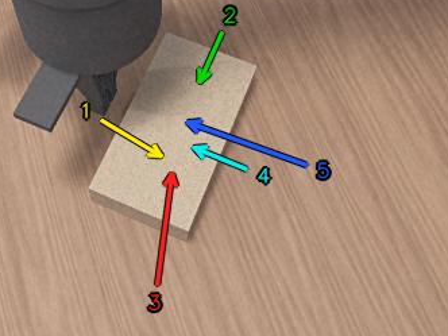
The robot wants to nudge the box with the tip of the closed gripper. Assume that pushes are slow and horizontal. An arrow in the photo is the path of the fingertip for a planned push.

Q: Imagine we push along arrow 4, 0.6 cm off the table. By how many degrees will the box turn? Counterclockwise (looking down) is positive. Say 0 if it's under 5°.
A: 0
